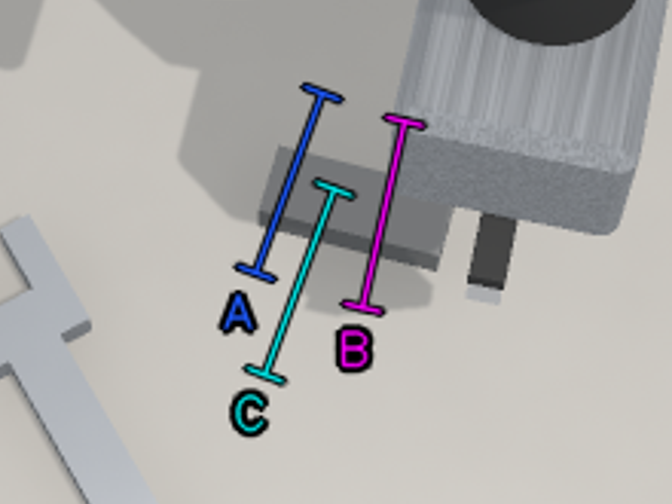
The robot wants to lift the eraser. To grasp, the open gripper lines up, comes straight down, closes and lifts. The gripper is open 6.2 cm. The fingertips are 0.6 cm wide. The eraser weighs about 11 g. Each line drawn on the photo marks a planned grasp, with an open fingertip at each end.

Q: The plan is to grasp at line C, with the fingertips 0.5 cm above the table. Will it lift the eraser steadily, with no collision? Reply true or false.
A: false
